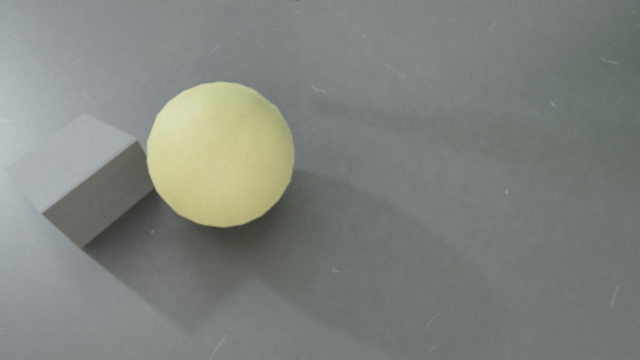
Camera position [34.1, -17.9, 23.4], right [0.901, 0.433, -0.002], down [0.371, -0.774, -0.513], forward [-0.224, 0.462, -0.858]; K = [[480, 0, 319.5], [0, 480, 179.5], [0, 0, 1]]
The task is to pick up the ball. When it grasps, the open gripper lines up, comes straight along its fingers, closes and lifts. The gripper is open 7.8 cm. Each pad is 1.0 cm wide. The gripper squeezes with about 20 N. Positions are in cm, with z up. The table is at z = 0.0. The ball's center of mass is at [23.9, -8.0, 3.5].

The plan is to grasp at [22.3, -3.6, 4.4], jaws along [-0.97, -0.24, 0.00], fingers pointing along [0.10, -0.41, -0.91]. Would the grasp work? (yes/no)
no
